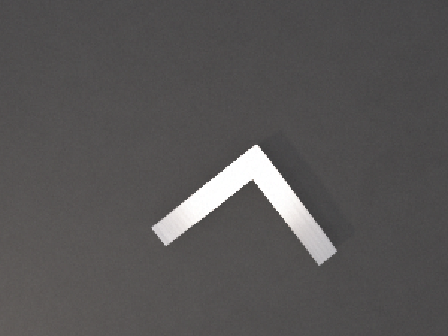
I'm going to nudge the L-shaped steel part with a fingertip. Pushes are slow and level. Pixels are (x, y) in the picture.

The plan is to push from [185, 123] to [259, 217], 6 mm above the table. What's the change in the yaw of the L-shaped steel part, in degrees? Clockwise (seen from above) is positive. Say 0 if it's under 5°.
0
